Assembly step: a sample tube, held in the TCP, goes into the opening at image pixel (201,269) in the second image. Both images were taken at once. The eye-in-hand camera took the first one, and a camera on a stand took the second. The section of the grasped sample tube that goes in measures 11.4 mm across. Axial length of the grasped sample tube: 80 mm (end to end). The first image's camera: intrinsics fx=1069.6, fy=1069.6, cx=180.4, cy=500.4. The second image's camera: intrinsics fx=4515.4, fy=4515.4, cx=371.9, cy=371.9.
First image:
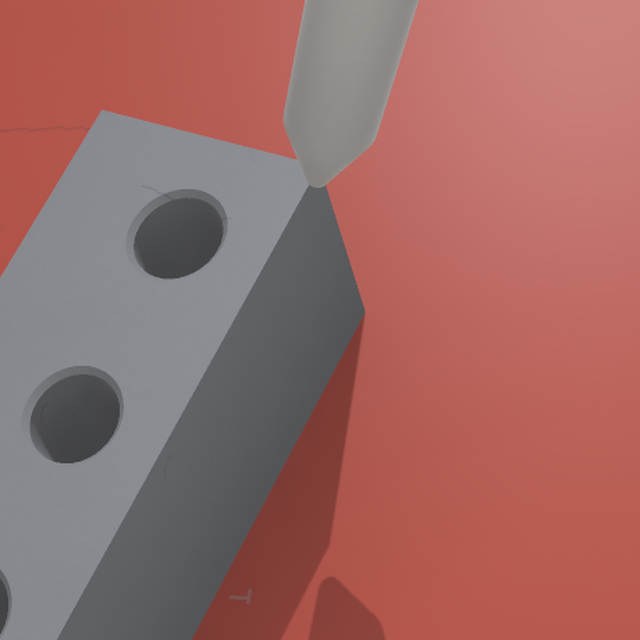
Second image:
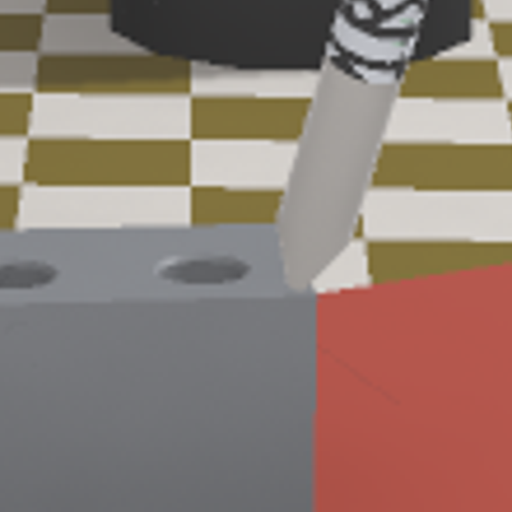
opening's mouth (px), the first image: [175, 234]
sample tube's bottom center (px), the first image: [316, 178]
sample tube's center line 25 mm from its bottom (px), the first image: [355, 22]
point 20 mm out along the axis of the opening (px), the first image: [122, 137]
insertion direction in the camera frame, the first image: [0.31, 0.35, 0.88]
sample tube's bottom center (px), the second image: [296, 284]
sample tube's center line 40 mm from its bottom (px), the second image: [367, 56]
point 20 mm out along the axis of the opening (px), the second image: [203, 139]
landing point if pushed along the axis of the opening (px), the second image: [296, 300]
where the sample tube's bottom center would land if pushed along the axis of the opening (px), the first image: [320, 190]

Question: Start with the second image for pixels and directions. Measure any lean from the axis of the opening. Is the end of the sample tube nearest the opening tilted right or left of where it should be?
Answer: left

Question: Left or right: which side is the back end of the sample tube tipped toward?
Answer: Right

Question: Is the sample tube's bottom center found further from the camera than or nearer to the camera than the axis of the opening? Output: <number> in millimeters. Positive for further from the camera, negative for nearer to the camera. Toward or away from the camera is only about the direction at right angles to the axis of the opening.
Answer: -14.2

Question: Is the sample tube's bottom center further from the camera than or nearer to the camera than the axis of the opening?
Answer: nearer

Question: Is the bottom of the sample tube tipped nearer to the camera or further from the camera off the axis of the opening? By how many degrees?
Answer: further, 16 deg

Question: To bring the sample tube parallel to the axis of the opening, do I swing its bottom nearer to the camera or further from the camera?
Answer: nearer
